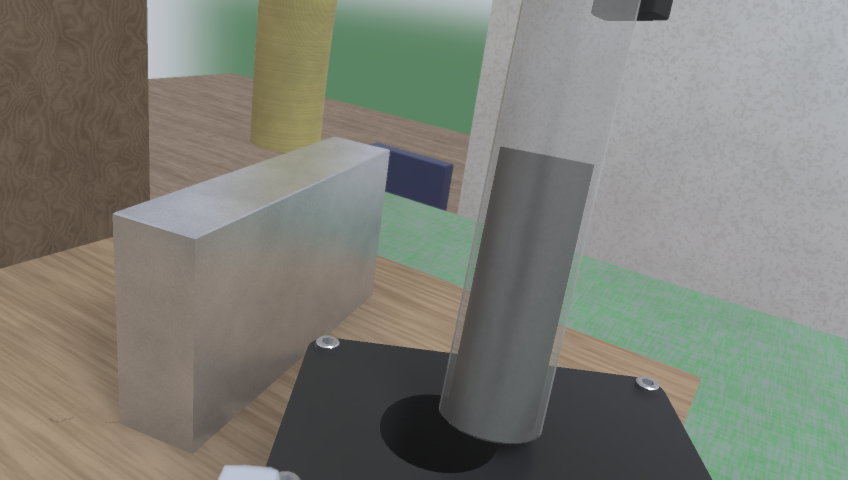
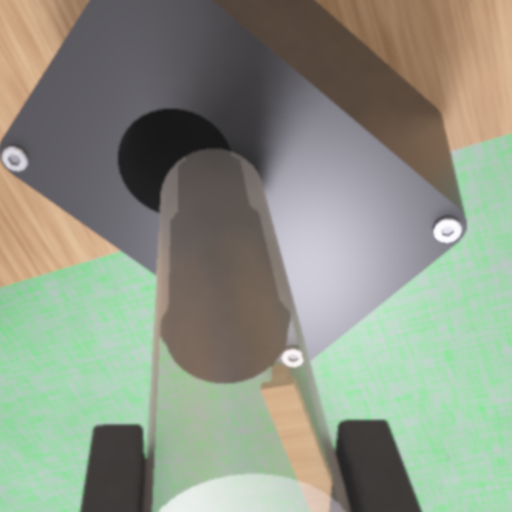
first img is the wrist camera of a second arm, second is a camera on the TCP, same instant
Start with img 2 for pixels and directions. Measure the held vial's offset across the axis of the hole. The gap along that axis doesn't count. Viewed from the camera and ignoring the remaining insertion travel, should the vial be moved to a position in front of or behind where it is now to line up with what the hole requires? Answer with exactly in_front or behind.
in_front
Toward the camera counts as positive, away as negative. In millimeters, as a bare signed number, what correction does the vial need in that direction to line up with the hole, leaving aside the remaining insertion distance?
3.3
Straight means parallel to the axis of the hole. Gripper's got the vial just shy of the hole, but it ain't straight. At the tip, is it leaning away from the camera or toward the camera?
Away
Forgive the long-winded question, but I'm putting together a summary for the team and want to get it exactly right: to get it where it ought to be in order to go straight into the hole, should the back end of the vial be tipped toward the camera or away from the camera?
Away
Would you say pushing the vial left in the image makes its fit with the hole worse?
No
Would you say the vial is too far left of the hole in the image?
No
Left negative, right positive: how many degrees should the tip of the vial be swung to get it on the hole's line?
7°
